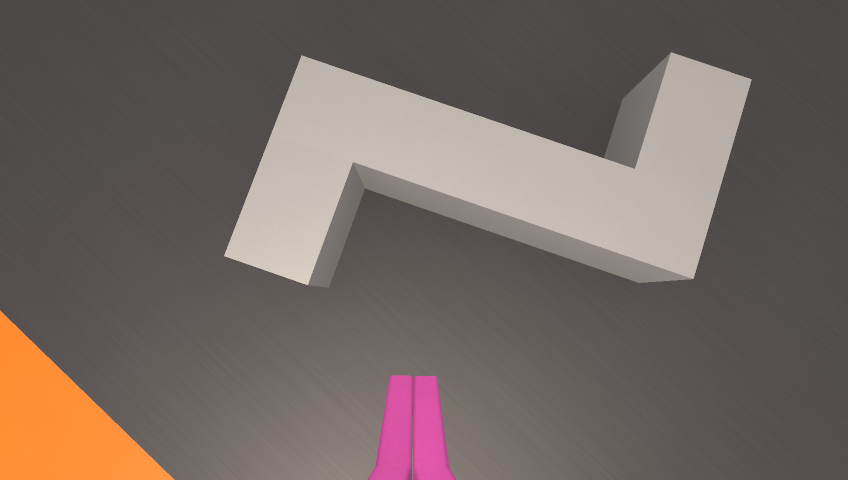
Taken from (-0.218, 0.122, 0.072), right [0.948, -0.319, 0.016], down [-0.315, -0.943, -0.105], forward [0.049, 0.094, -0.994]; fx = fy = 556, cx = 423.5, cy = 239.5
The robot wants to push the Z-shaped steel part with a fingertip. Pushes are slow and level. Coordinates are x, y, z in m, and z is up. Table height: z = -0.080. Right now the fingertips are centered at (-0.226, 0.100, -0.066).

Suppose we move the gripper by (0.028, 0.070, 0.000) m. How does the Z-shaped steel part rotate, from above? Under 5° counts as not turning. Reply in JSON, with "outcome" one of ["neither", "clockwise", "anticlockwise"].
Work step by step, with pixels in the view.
The push goes from (413, 394) to (431, 92).
In the view, it goes mostly up.
The center of mass is at (485, 179).
The push's line passes left of the center of mass.
Pushing up, left of the center of mass, turns it clockwise.
Answer: {"outcome": "clockwise"}

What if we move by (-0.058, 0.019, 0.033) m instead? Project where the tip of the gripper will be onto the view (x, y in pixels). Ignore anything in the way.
(74, 432)
